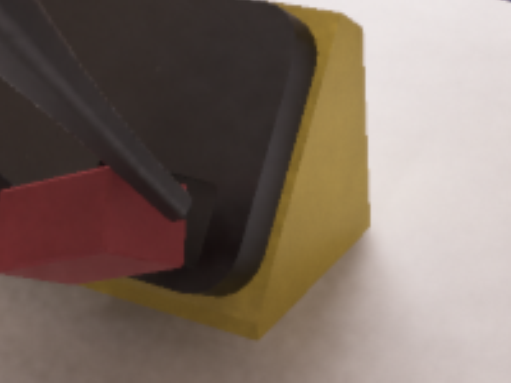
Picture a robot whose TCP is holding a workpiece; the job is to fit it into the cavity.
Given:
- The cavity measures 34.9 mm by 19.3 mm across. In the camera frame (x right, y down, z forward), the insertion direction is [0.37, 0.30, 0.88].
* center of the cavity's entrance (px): (146, 210)
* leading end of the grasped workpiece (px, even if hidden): (130, 236)
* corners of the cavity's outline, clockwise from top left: (101, 155), (220, 184), (196, 268), (76, 234)
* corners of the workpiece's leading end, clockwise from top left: (81, 211), (186, 189), (183, 264), (75, 281)
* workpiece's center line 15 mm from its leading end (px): (77, 225)
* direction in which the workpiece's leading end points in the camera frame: [0.52, 0.32, 0.79]
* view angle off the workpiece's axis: 46.2°
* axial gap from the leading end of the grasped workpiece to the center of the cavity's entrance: 14 mm
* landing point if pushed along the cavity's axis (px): (167, 243)
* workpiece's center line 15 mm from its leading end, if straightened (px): (86, 228)

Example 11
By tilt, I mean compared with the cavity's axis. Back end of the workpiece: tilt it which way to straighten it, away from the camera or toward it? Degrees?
Toward the camera, 10.0°

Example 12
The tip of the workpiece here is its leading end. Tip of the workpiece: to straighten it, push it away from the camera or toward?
Away

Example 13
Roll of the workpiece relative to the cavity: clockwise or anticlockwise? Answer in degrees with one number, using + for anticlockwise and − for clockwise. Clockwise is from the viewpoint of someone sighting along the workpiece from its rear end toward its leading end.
19.2

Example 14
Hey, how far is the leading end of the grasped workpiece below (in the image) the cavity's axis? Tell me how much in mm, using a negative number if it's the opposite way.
6

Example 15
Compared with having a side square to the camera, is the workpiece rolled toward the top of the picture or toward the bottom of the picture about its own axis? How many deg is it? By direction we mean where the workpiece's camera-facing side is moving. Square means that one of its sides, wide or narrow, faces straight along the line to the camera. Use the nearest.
up, 15.9°

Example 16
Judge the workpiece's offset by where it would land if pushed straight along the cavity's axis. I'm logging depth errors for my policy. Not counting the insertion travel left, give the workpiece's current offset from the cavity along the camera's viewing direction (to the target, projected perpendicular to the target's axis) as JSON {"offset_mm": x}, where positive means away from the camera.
{"offset_mm": -8}

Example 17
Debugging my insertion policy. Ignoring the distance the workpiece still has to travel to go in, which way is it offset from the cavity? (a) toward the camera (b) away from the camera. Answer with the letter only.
a
